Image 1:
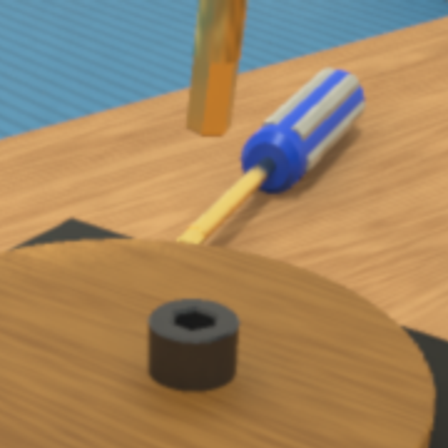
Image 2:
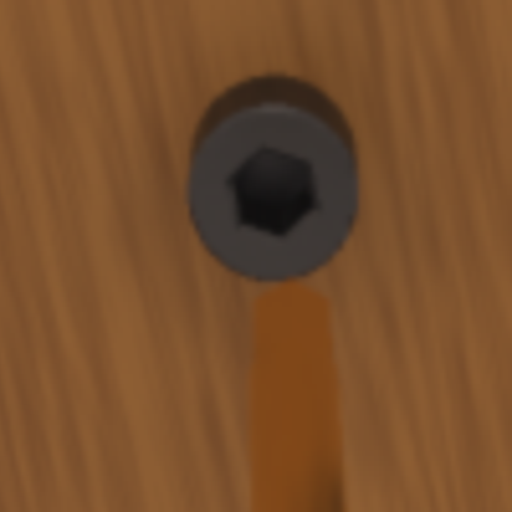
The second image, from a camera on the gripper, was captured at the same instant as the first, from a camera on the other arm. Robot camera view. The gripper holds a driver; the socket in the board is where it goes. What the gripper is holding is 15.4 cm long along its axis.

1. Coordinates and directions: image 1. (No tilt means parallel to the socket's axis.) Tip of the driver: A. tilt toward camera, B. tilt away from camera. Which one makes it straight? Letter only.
A

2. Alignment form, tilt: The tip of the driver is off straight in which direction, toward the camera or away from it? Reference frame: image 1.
The tip is off straight by 2.9° away from the camera.

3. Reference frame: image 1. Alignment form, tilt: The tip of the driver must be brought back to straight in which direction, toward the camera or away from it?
The tip must be brought back 2.9° toward the camera.

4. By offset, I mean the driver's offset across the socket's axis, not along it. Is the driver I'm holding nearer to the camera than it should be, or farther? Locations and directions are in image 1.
It's farther than it should be.

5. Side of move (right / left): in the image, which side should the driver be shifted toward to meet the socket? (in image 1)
Left

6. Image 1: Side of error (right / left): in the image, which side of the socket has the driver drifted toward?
Right

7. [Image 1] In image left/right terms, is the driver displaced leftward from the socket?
No

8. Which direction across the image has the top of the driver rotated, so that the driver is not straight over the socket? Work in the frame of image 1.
Right

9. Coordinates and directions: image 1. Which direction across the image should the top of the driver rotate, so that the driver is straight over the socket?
Left

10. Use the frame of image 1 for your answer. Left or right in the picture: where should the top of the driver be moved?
Left

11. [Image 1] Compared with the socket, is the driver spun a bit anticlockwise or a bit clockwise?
clockwise

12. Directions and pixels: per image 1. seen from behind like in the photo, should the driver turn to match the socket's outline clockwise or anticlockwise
anticlockwise

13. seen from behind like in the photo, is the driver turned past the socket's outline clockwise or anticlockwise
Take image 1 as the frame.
clockwise
